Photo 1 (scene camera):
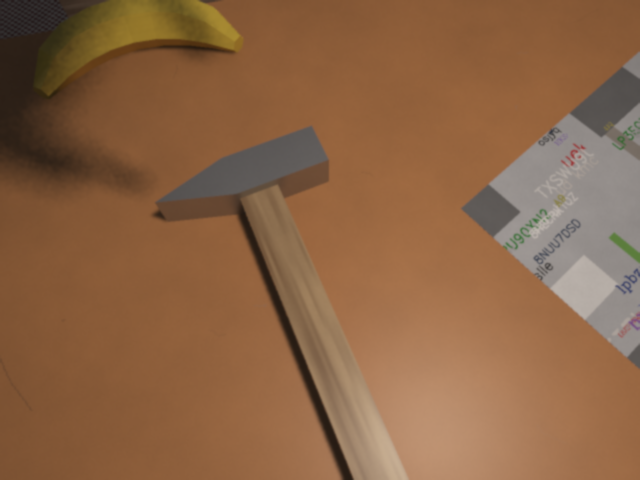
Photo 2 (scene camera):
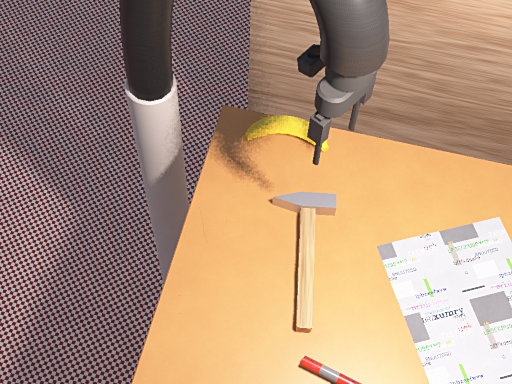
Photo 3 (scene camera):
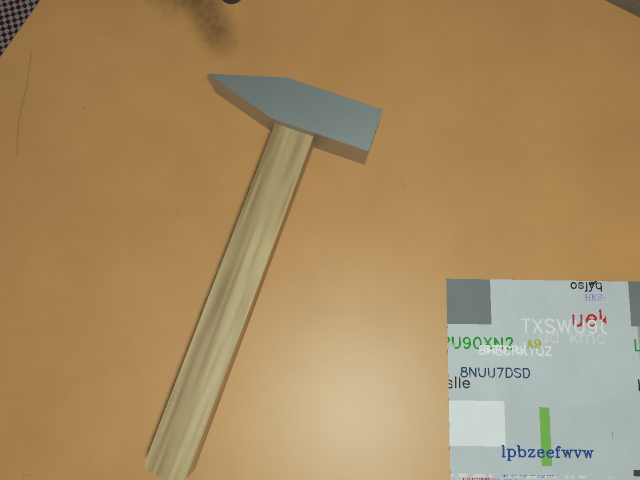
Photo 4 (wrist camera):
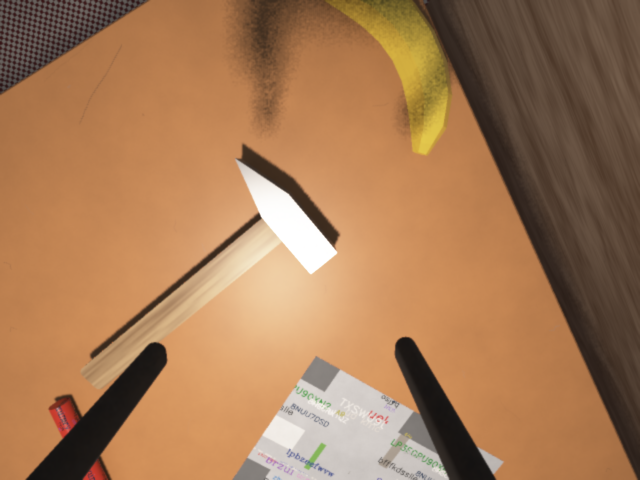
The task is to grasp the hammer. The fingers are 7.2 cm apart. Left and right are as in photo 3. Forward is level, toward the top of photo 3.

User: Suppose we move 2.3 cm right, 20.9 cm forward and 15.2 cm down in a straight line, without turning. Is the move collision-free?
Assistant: Yes
